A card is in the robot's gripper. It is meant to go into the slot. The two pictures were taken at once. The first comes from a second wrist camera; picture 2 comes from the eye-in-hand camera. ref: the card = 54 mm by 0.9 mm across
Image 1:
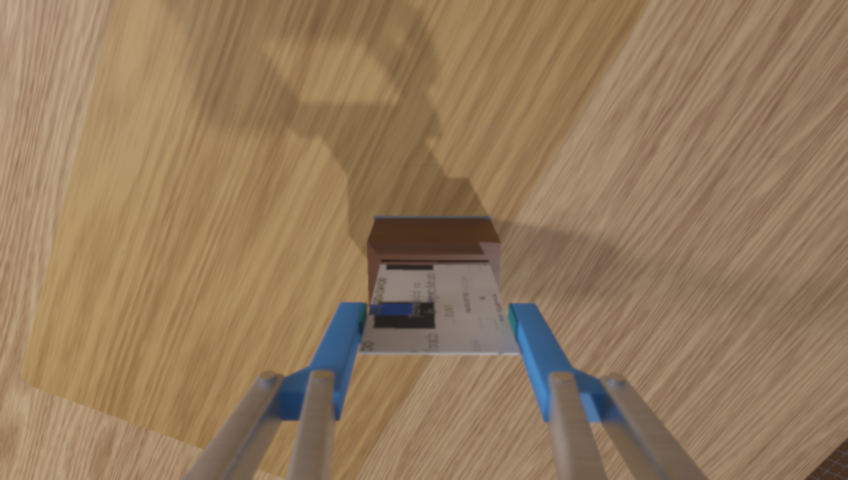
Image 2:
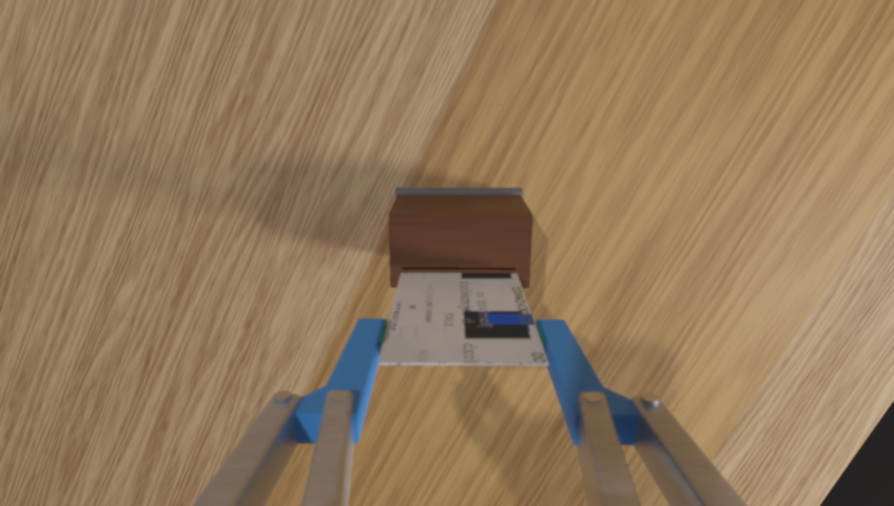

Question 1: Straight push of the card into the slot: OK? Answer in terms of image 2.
Yes. It's lined up and straight, so push it straight in.
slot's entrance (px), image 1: [434, 261]
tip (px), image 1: [435, 265]
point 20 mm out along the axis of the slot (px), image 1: [435, 275]
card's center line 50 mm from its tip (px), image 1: [437, 308]
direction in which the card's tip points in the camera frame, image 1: [0.01, -0.30, 0.95]
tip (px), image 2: [458, 273]
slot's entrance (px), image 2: [458, 268]
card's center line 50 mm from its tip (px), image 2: [460, 317]
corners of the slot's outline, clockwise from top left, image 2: [404, 267], [513, 267], [513, 270], [404, 269]
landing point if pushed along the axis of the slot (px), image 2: [458, 268]
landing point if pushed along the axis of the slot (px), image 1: [435, 260]
